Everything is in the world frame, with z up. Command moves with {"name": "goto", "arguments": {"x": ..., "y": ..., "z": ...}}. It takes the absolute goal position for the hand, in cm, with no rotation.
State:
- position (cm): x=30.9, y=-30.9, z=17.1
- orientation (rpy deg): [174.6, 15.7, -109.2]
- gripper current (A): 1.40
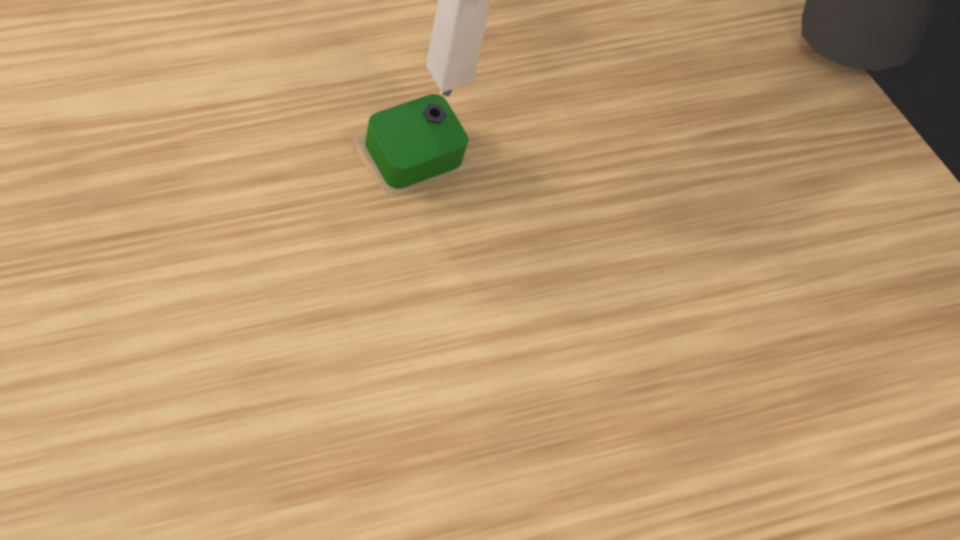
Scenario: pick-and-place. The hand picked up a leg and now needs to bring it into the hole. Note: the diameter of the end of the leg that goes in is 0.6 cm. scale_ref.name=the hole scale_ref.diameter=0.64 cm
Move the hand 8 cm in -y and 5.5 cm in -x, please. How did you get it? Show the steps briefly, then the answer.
Now at x=30.9, y=-30.9, z=17.1
Move by x=-5.5, y=-8.0, z=0.0
x: 30.9 - 5.5 = 25.4
y: -30.9 - 8.0 = -38.9
z: 17.1 + 0.0 = 17.1
Answer: {"name": "goto", "arguments": {"x": 25.4, "y": -38.9, "z": 17.1}}
